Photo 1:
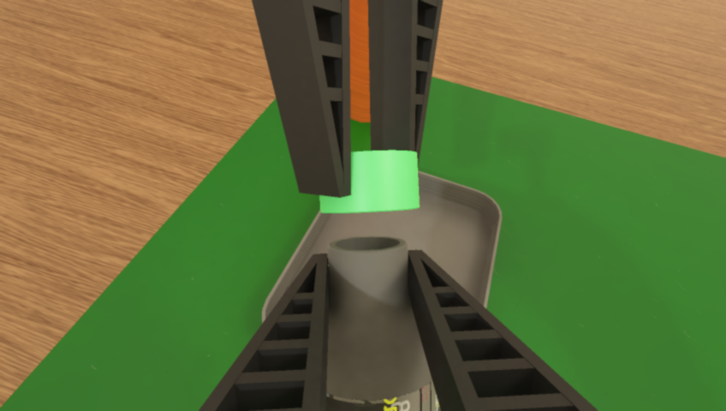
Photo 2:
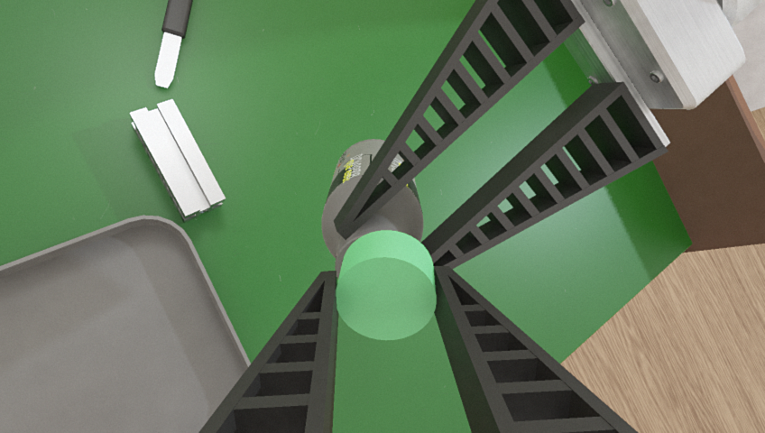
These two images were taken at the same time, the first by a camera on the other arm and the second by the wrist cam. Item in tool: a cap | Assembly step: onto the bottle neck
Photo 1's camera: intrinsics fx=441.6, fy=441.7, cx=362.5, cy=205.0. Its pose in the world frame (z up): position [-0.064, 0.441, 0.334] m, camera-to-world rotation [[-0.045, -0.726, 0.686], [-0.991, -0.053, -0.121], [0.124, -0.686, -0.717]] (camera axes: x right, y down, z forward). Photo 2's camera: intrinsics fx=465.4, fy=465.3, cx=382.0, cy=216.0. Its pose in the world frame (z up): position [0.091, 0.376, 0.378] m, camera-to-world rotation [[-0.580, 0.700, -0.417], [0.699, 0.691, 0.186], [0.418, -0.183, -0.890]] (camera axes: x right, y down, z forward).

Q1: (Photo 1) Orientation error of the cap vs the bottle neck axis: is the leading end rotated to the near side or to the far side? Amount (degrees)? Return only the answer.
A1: near side, 5 degrees
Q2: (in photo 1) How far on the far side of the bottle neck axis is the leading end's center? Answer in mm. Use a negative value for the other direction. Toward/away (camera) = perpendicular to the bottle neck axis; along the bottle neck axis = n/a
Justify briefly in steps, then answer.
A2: Photo 1: leading end at (369, 210), bottle neck at (367, 242)
Photo 2: leading end at (387, 270), bottle neck at (371, 268)
Let g be the gap along the axis, d the offset away from photo 1's camera, and s the offset to the right in photo 1
s ≈ 1.2 mm
In photo 1 it looks 10.7 mm out along the axis: 0.98 g + 0.19 d = 10.7
In photo 2 it looks 5.7 mm across the axis (right is positive): -0.77 d - 0.64 s = 5.7
Solving: g = 12.5 mm, d = -8.4 mm
=> -8.4
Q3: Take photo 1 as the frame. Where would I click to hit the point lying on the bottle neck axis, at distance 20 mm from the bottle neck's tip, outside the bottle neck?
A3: (365, 186)
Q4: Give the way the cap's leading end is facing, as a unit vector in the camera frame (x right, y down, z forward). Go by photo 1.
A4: [0.05, 1.00, 0.03]
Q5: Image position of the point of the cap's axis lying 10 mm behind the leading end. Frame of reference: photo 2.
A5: (386, 286)
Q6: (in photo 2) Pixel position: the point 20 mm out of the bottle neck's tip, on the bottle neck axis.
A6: (370, 296)
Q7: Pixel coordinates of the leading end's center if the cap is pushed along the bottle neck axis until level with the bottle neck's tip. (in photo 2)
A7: (386, 254)
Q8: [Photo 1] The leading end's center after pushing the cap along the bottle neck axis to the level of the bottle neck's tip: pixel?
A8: (370, 247)
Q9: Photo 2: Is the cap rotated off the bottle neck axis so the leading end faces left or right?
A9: right
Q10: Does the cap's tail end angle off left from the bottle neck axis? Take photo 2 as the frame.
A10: yes
